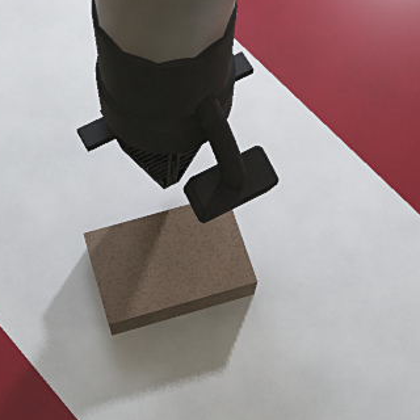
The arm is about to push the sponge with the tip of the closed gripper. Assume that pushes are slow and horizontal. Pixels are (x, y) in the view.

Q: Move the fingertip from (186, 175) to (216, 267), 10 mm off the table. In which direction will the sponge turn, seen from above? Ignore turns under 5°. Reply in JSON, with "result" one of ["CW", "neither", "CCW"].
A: {"result": "CW"}
